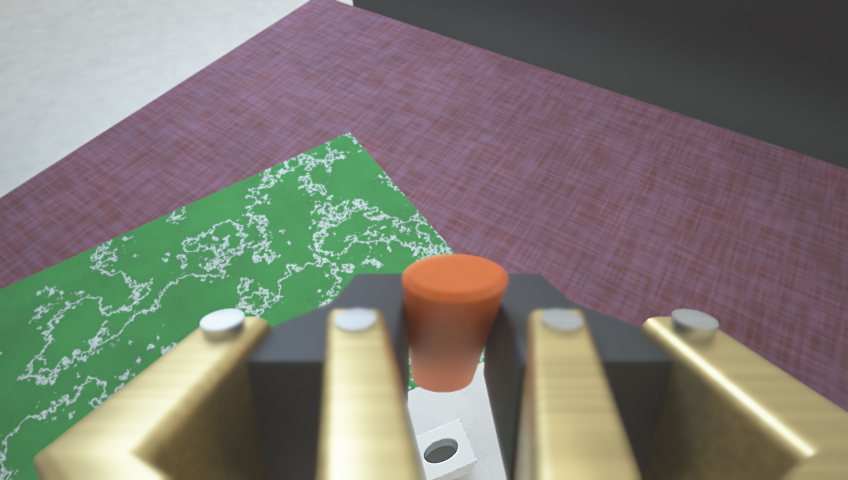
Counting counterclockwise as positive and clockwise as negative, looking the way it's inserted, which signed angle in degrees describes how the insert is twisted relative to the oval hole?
-21°
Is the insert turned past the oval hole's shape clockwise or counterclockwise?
clockwise
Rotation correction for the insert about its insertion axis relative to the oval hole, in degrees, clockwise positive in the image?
-21
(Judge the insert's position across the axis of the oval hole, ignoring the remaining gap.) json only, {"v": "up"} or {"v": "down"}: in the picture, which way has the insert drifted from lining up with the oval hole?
{"v": "up"}
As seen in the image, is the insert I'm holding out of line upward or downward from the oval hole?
upward
